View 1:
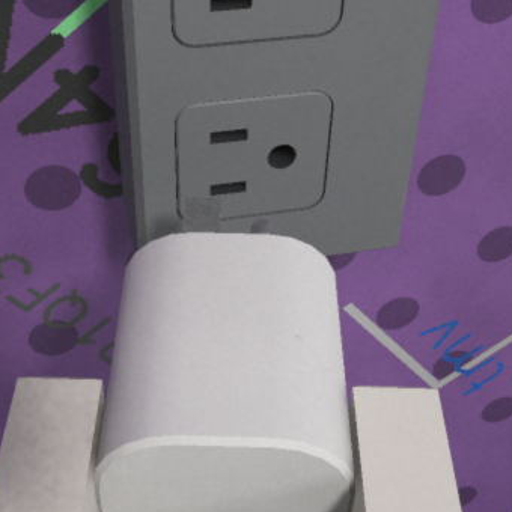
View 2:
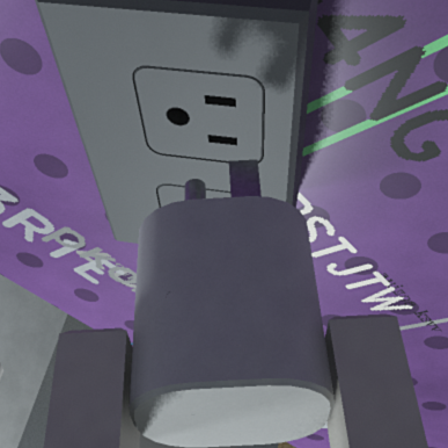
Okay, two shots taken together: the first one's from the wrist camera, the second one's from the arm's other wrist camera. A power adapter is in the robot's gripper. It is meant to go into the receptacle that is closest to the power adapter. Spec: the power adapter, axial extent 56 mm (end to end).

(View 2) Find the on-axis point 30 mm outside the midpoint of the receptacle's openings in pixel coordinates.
(172, 214)

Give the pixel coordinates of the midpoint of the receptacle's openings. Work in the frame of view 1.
(253, 160)

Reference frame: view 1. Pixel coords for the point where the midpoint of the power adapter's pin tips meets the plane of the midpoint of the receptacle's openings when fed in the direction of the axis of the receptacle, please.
(210, 165)

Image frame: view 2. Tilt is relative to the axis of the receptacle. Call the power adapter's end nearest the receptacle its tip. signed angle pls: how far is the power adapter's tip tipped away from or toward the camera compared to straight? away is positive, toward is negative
+6°

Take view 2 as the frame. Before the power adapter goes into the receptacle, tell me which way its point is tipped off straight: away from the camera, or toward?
Away

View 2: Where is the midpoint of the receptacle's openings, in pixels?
(201, 119)

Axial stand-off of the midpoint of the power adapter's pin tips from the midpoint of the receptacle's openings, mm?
19.5 mm

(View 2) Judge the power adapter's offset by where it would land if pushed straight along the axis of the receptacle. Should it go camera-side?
No.

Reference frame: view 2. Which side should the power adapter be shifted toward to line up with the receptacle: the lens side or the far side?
the far side

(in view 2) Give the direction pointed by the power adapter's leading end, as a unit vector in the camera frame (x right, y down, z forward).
[-0.04, -0.82, 0.58]

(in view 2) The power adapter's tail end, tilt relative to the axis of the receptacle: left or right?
Right

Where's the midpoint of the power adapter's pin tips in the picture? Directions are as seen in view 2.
(220, 183)

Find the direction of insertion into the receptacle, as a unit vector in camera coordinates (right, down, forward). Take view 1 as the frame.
[-0.21, -0.61, 0.76]

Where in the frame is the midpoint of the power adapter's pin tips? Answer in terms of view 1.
(231, 226)

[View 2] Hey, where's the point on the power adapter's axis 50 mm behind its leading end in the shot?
(230, 387)

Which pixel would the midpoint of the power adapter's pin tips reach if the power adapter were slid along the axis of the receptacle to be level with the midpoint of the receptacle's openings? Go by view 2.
(236, 122)

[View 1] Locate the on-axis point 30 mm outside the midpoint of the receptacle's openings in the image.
(293, 257)

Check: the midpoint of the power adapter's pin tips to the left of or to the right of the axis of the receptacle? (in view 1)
Left
